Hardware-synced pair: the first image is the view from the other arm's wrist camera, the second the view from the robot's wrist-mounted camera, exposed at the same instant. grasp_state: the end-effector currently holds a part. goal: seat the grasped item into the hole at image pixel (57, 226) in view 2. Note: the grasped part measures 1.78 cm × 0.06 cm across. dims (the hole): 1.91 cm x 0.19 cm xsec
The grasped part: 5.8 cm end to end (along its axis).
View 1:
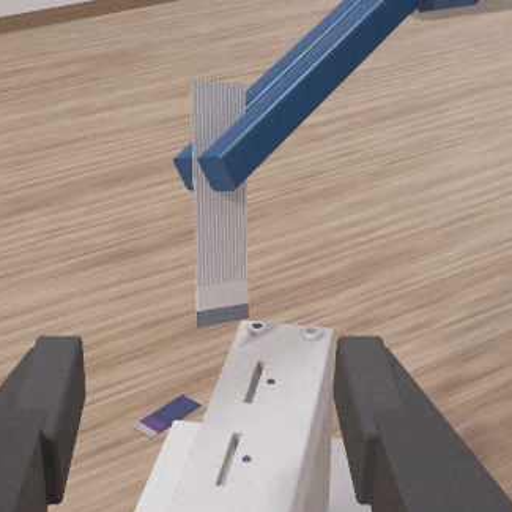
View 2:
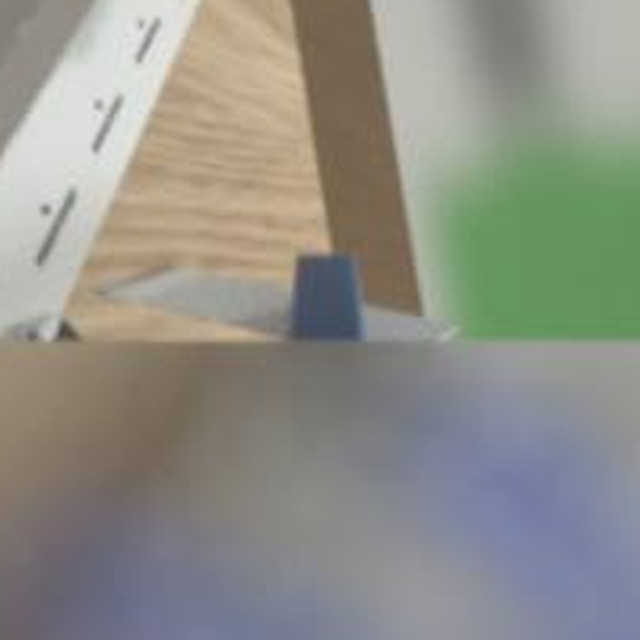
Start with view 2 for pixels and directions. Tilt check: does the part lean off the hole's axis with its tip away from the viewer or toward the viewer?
Away
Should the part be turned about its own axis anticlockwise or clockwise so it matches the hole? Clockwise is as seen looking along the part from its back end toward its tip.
Anticlockwise
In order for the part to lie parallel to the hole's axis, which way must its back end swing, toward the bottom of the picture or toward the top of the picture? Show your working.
Tip at (131, 277)
50 mm back along its center line: (384, 334)
If it were straight, that would be at (407, 224)
The difference has a component of 96.3 px toward the bottom of the picture
At about 6.69 px/mm, that's 96.3 / 6.69 = 14.4 mm
Its back end leans asin(14.4 / 50) = 17° that way, so its tip points toward the top of the picture
So: Up
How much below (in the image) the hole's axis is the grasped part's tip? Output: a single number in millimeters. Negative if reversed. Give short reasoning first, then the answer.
Tip at (131, 277), hole at (57, 226)
Gap along the axis ≈ 11.9 mm
Pushed straight in, it lands at (73, 288)
Its miss has a component of 63.9 px toward the bottom of the picture
Scale that way ≈ 5.66 px/mm
Offset = 63.9 / 5.66 = 11.3 mm
So: 11.3
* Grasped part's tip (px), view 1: (223, 322)
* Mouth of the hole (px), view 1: (254, 380)
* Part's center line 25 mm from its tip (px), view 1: (221, 221)
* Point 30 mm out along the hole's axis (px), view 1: (253, 274)
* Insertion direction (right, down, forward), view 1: [0.04, 0.82, 0.57]
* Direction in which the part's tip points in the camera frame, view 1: [0.02, 0.98, 0.22]
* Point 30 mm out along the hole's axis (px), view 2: (208, 193)
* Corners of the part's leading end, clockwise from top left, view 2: (93, 289), (165, 263), (165, 266), (93, 292)
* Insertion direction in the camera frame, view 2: [-0.93, 0.17, 0.33]
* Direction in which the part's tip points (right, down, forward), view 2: [-0.84, -0.15, 0.52]
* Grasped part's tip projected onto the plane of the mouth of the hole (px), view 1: (224, 362)
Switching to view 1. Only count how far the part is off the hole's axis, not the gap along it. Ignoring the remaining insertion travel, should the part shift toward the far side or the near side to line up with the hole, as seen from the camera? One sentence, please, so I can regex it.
It should shift toward the near side.
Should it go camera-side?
Yes.
